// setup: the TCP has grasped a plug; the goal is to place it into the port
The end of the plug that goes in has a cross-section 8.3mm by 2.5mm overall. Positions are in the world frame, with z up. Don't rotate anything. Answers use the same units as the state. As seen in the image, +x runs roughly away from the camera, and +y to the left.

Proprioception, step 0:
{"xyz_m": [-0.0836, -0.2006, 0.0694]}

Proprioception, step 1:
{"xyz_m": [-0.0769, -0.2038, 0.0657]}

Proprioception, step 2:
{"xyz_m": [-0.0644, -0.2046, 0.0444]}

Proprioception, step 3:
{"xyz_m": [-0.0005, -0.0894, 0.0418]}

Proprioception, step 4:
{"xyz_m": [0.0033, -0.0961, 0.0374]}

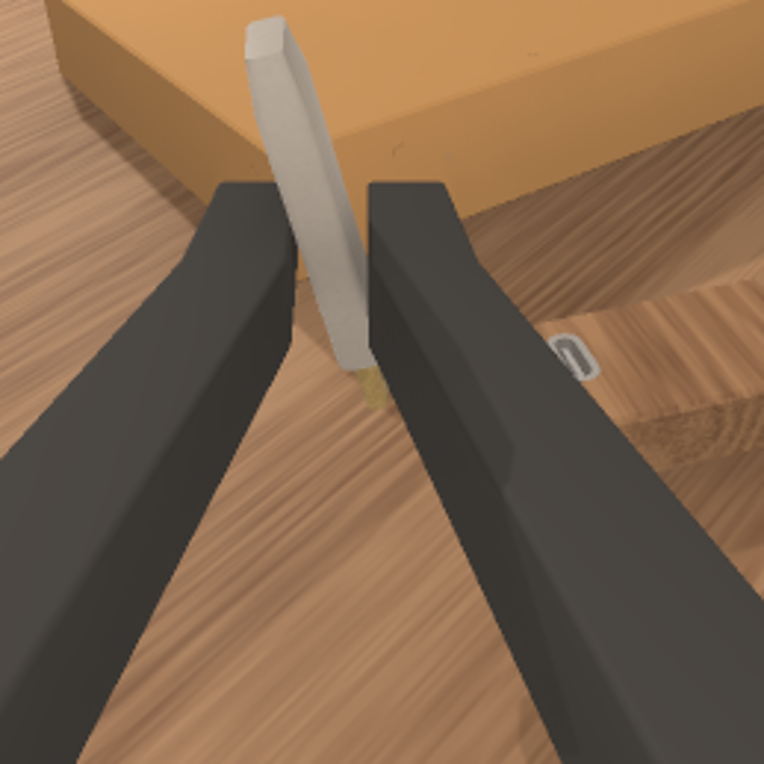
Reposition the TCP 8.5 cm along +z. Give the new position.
[0.0033, -0.0961, 0.1224]
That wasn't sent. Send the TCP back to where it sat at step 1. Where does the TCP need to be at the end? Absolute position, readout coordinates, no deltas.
[-0.0769, -0.2038, 0.0657]
